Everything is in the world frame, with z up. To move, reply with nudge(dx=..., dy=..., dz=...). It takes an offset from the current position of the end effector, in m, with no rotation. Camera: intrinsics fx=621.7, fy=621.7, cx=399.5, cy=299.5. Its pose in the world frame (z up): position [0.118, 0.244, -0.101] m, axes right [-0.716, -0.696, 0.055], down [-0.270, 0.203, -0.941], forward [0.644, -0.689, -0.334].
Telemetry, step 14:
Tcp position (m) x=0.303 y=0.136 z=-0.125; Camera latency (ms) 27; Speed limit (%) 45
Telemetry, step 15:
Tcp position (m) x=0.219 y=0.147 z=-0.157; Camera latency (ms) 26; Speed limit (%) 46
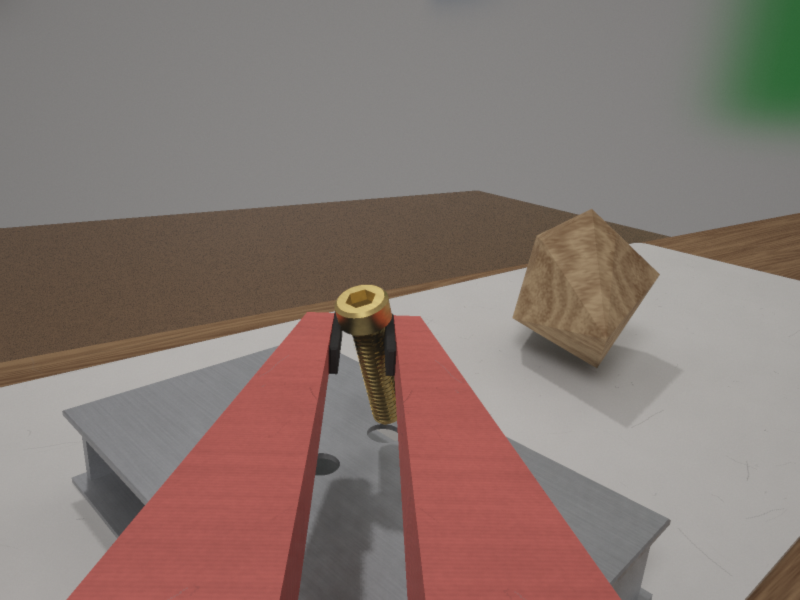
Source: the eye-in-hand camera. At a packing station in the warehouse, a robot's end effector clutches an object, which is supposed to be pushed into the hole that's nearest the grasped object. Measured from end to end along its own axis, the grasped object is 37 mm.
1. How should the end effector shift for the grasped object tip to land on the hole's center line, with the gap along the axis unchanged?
nudge(dx=0.004, dy=-0.003, dz=0.000)
